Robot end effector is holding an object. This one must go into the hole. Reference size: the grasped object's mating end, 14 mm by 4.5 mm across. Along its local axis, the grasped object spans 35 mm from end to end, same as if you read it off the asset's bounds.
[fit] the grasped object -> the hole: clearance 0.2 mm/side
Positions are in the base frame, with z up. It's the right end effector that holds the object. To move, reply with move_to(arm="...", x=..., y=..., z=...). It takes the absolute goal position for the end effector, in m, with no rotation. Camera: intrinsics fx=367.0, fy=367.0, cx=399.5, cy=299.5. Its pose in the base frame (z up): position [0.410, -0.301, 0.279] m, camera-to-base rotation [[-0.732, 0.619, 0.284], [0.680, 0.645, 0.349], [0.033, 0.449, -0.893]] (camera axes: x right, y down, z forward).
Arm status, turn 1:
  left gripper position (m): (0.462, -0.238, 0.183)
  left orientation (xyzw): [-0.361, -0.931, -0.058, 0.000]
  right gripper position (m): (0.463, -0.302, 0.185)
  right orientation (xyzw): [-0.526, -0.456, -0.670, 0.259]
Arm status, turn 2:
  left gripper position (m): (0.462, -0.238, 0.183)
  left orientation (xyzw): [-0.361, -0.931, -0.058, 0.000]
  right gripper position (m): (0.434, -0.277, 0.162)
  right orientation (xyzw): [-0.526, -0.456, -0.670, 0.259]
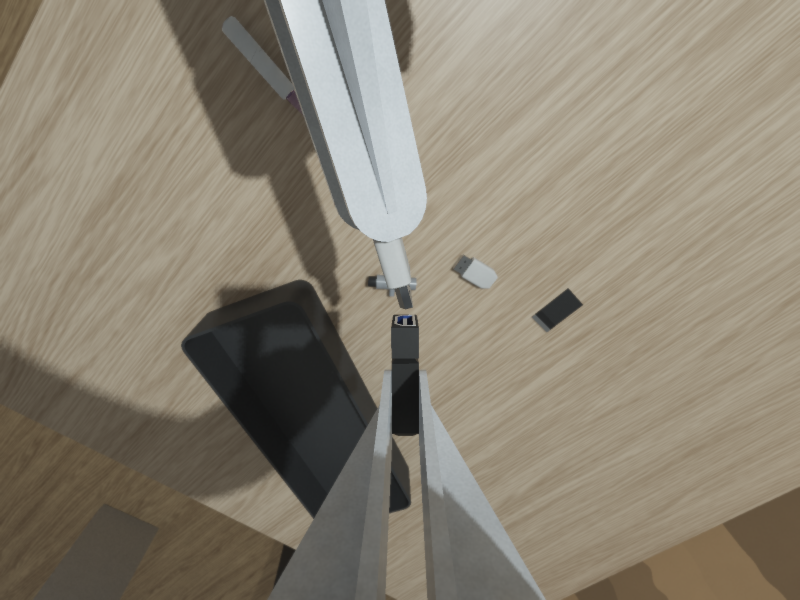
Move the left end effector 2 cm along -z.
move_to(arm="left", x=0.462, y=-0.238, z=0.163)
